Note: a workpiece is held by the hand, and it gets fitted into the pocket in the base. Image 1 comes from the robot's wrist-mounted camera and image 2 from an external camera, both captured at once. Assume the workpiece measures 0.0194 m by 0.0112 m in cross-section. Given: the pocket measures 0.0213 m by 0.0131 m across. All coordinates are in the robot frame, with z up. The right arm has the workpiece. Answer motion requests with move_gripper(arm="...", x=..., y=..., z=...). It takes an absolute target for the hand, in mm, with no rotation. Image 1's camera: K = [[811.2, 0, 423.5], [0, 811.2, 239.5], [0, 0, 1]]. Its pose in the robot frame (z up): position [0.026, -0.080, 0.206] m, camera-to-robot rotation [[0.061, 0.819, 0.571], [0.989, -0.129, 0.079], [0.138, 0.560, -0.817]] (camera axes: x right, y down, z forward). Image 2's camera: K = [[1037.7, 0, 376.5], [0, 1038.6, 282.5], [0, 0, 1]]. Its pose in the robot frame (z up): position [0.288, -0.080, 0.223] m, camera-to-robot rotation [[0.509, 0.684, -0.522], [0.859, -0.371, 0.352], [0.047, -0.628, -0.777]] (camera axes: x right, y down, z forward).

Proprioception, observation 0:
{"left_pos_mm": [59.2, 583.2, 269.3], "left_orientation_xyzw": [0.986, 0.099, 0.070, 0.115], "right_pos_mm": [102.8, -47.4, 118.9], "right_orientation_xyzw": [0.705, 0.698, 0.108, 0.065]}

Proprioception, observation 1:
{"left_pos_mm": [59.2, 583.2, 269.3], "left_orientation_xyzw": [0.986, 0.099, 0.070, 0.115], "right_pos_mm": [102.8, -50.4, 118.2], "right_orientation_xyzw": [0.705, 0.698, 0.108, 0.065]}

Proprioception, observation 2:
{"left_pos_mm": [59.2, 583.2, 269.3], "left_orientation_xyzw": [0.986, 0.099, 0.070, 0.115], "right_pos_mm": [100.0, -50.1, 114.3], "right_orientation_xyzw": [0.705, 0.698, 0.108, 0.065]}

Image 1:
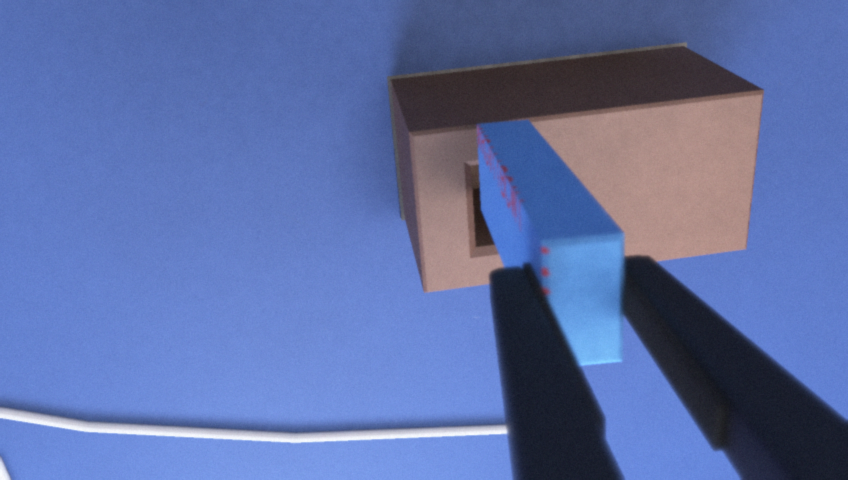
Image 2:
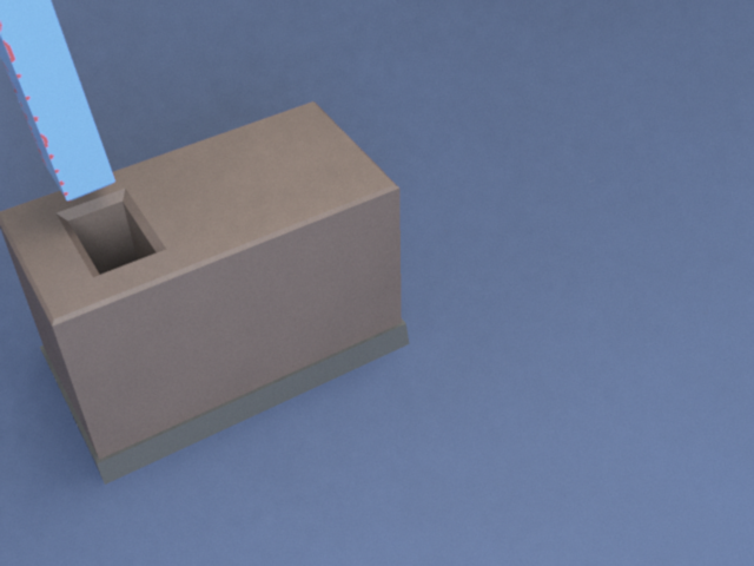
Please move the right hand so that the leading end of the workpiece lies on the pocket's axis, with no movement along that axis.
move_gripper(arm="right", x=113.4, y=-49.4, z=116.2)
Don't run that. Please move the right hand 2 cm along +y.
move_gripper(arm="right", x=100.0, y=-30.1, z=114.3)
